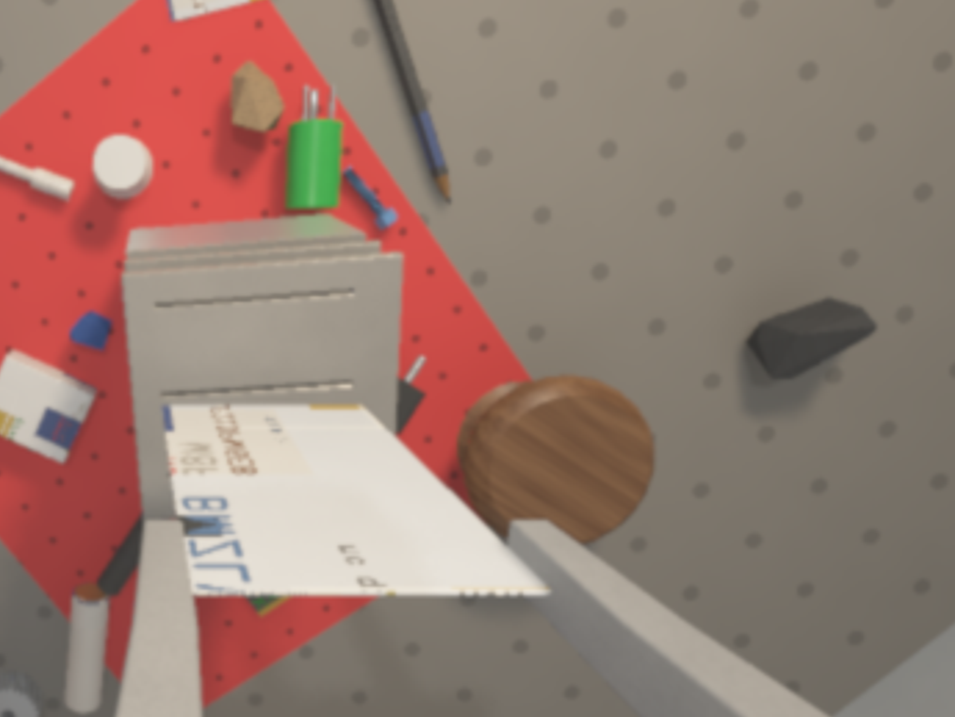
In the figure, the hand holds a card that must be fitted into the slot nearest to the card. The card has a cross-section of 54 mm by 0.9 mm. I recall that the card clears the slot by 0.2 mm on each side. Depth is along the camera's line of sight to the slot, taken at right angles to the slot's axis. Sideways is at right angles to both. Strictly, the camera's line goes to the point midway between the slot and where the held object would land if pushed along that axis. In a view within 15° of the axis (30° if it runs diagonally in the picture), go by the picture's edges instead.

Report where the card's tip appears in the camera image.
[261, 406]
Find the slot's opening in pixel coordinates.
[255, 389]
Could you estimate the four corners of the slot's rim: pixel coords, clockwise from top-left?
[164, 393], [346, 381], [346, 385], [165, 397]
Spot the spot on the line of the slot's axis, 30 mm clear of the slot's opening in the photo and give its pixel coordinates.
[272, 434]
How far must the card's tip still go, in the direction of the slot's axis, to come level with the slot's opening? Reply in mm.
12.5 mm
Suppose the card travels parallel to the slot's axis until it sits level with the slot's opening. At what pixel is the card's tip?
[254, 389]
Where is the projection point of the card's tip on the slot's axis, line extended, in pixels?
[261, 406]
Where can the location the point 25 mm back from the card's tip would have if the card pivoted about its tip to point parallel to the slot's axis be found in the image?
[277, 448]
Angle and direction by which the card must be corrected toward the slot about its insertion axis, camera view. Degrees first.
5° counterclockwise
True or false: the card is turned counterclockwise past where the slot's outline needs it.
False
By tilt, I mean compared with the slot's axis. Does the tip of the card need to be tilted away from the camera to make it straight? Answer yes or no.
no
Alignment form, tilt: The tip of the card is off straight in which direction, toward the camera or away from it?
The tip is off straight by 3° away from the camera.
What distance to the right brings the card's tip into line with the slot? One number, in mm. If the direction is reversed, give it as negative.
0.1
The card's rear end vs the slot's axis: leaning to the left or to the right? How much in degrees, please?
Right, 3 degrees
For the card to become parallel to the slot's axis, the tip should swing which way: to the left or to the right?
Right
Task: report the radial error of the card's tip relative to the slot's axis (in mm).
0.1 mm
